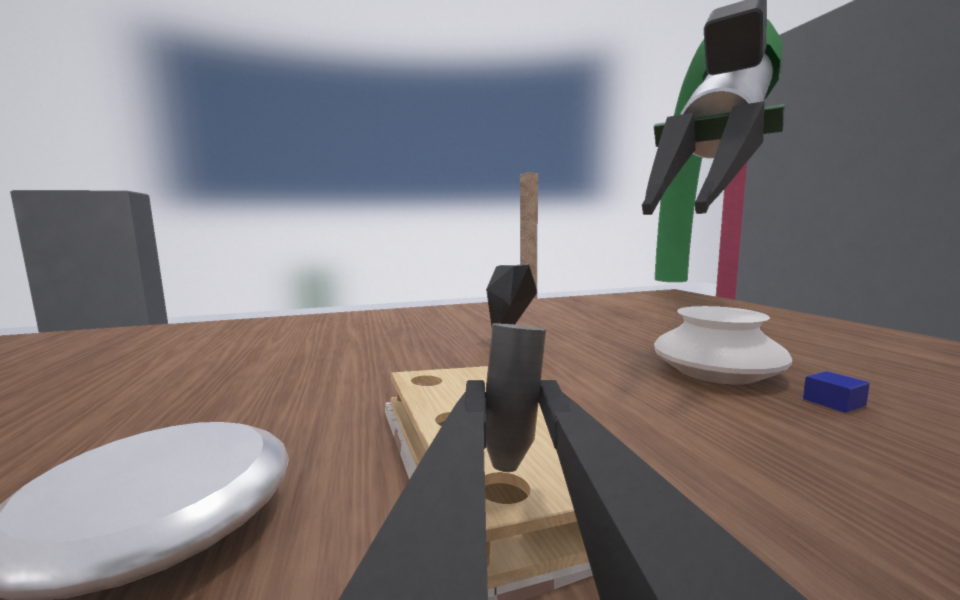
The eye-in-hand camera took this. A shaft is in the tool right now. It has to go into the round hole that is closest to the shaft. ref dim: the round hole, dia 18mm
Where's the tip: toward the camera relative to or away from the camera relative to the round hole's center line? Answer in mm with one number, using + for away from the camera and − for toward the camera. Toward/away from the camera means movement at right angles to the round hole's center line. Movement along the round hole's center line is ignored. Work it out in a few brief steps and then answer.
Tip at (504, 466), round hole at (503, 487)
Gap along the axis ≈ 7.2 mm
Pushed straight in, it lands at (503, 487)
Its miss has a component of 0.0 px toward the camera
Scale that way ≈ 1.75 px/mm
Offset = 0.0 / 1.75 = 0.0 mm
So: 0.0
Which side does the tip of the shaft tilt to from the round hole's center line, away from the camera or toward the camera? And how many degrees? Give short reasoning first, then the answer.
If it were straight, the shaft would be seen about 60° from end-on
It's seen about 68° from end-on
Its rear end leans 68 - 60 = 8° away from the camera, so its tip points toward the camera
So: Toward, 8°
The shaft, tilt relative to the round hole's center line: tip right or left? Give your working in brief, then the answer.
Tip at (504, 466)
30 mm back along its center line: (513, 376)
If it were straight, that would be at (510, 379)
The difference has a component of 3.5 px right
At about 3.09 px/mm, that's 3.5 / 3.09 = 1.1 mm
Its rear end leans asin(1.1 / 30) = 2° that way, so its tip points left
So: Left
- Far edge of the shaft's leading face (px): (504, 462)
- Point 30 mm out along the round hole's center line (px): (508, 401)
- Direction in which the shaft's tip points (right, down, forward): [-0.10, 0.99, 0.01]
